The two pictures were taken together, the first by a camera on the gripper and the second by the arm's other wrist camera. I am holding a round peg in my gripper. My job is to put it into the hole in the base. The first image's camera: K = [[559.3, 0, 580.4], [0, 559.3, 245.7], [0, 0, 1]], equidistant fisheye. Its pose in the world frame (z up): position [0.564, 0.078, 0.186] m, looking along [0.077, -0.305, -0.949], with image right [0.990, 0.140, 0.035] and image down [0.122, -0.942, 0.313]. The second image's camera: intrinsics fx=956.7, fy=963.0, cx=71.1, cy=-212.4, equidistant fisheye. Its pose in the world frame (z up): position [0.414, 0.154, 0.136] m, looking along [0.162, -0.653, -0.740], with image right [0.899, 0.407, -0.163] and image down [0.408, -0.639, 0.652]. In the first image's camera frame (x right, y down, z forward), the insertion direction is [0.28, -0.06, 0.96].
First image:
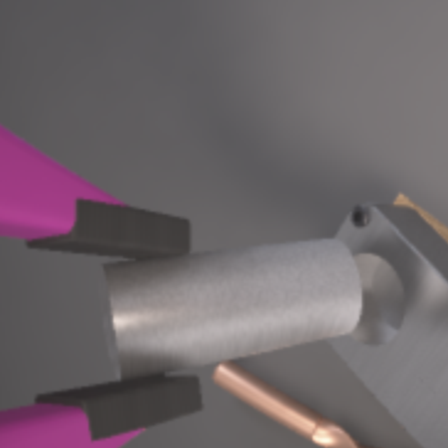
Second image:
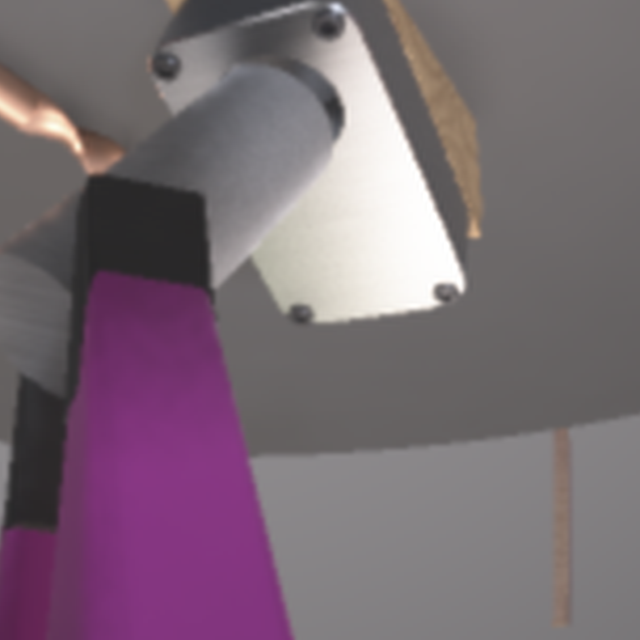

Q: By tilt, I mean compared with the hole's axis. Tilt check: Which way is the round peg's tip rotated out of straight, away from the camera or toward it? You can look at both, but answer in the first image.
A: The tip is rotated 19° toward the camera.
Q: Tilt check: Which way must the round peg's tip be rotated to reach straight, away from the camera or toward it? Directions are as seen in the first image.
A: The tip must be rotated 19° away from the camera.
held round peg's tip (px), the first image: (336, 286)
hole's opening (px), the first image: (367, 300)
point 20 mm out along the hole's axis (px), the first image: (326, 309)
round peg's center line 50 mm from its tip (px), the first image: (176, 312)
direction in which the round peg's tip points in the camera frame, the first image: [0.57, -0.09, 0.82]
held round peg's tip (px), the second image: (270, 128)
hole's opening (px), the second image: (278, 111)
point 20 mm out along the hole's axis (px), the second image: (257, 172)
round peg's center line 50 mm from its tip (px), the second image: (116, 266)
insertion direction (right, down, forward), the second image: [0.38, -0.33, 0.87]
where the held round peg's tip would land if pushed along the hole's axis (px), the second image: (283, 90)
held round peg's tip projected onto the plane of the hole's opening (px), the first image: (362, 281)
